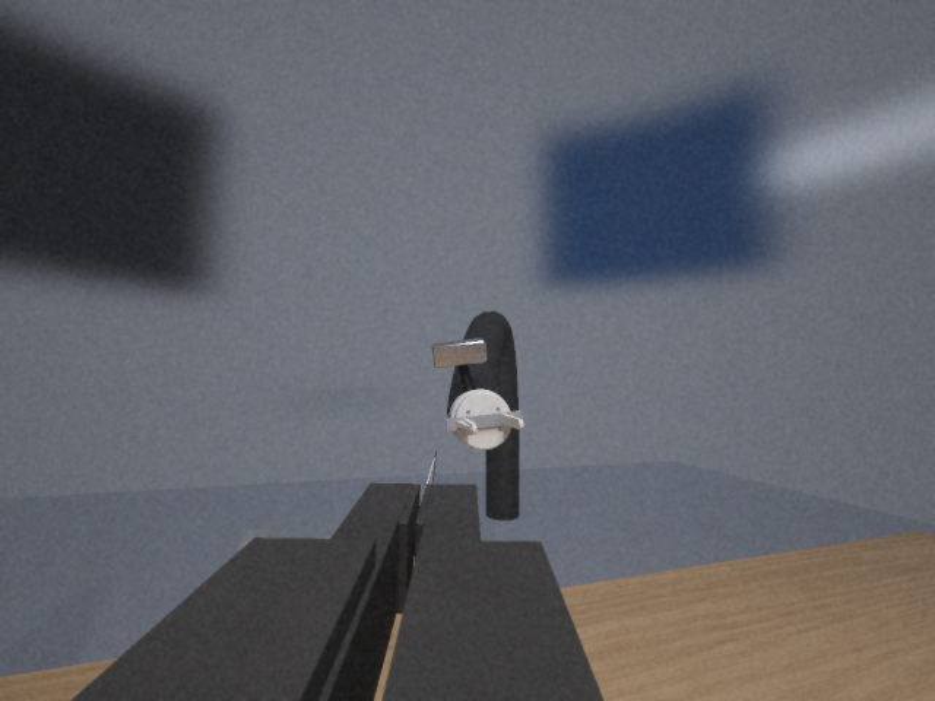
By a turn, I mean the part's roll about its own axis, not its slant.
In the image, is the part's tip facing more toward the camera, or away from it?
away

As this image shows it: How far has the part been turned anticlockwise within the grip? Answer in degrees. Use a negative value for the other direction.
-5.4

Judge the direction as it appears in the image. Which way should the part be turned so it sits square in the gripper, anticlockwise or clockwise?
anticlockwise
